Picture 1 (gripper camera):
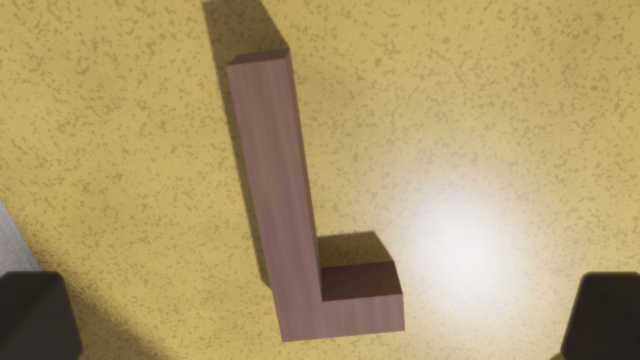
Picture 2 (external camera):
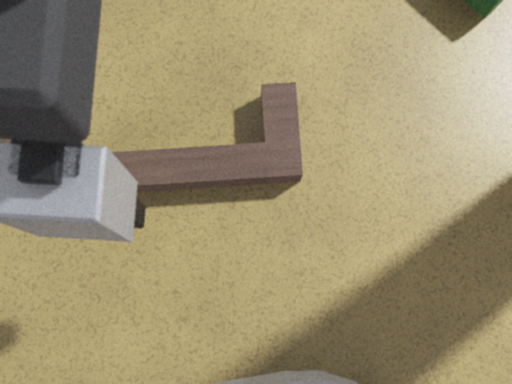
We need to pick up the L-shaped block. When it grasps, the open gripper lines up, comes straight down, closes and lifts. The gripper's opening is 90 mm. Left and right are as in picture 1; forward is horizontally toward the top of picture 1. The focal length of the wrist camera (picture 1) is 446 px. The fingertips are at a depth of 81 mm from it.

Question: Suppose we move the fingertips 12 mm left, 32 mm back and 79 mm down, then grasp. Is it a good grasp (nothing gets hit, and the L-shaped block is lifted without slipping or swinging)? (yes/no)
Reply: yes

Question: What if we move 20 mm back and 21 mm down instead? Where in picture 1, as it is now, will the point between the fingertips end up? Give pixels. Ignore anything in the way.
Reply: (321, 320)

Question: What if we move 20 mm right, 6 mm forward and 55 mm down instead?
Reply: (389, 167)
